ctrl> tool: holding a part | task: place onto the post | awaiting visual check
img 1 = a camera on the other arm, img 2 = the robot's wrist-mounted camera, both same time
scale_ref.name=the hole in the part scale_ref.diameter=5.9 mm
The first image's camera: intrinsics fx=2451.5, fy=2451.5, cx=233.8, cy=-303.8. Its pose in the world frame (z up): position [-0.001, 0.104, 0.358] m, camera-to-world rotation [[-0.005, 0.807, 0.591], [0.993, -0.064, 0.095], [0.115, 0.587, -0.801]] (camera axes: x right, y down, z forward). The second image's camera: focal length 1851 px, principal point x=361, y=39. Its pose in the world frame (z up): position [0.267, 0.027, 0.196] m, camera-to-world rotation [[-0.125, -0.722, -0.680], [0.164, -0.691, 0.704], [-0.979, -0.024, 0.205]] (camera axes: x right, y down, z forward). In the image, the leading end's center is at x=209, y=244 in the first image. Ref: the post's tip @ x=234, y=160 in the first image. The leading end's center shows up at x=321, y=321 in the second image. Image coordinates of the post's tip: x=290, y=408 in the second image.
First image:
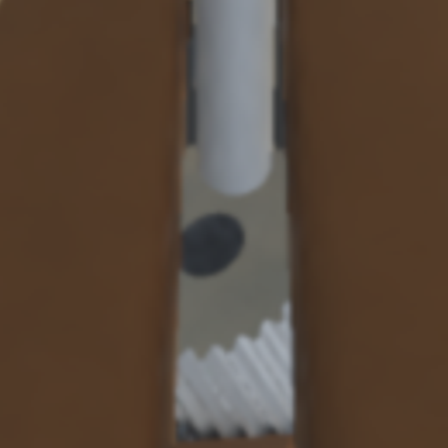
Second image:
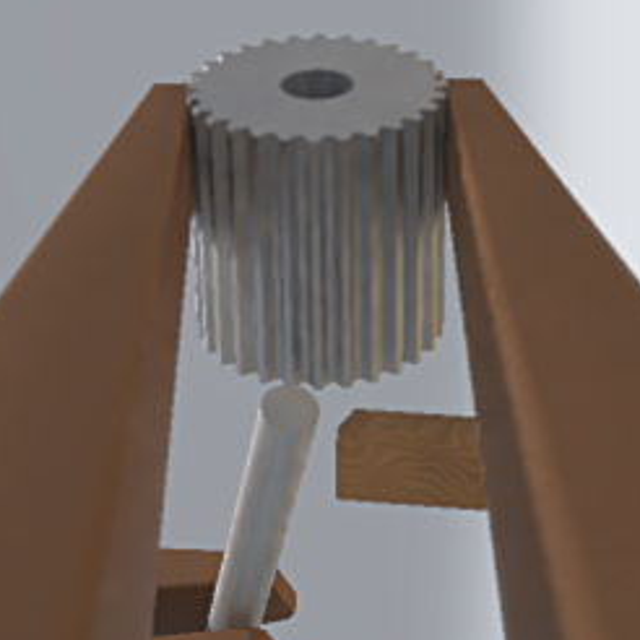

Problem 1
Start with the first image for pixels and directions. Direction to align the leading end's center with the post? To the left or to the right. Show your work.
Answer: Leading end at x=209, y=244, post at x=234, y=160
Gap along the axis ≈ 15.6 mm
Pushed straight on, it lands at x=207, y=155
Its miss has a component of 26.6 px to the left
Scale that way ≈ 13.76 px/mm
Offset = 26.6 / 13.76 = 1.9 mm
Answer: right
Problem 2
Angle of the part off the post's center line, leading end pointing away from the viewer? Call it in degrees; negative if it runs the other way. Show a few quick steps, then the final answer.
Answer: Leading end at x=209, y=244
10 mm back along its center line: x=254, y=314
If it were straight, that would be at x=210, y=295
The difference has a component of 22.7 px toward the viewer
At about 11.78 px/mm, that's 22.7 / 11.78 = 1.9 mm
Its back end leans asin(1.9 / 10) = 11° that way, so its leading end points away from the viewer
Answer: 11
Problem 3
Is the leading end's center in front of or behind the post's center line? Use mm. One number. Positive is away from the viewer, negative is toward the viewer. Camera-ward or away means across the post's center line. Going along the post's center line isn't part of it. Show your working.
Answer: The first image: leading end at x=209, y=244, post at x=234, y=160
The second image: leading end at x=321, y=321, post at x=290, y=408
Let g be the gap along the axis, d the offset away from the first image's camera, and s the offset to the right in the first image
s ≈ -1.9 mm
In the first image it looks 6.4 mm out along the axis: 0.43 g - 0.9 d - 0.01 s = 6.4
In the second image it looks 7.5 mm out along the axis: 0.58 g + 0.1 d + 0.81 s = 7.5
Solving: g = 15.5 mm, d = 0.3 mm
Answer: 0.3
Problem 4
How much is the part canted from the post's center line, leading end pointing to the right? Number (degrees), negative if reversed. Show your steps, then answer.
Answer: Leading end at x=209, y=244
10 mm back along its center line: x=254, y=314
If it were straight, that would be at x=210, y=295
The difference has a component of 43.3 px to the right
At about 12.39 px/mm, that's 43.3 / 12.39 = 3.5 mm
Its back end leans asin(3.5 / 10) = 20° that way, so its leading end points to the left
Answer: -20
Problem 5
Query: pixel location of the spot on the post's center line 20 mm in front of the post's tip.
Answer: x=234, y=272
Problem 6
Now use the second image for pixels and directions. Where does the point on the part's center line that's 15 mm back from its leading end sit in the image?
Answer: x=318, y=158
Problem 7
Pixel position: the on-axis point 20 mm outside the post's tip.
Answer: x=326, y=268
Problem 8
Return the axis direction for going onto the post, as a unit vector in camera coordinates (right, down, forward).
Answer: [-0.18, 0.71, 0.68]
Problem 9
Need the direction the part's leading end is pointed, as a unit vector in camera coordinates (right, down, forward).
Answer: [0.01, 0.92, 0.39]
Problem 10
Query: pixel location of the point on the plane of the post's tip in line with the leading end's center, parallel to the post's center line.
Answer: x=292, y=427
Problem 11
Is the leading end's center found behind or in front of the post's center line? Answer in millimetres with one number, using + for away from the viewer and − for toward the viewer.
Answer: -1.9
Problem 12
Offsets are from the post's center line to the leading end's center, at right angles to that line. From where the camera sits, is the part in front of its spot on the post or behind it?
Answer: in front
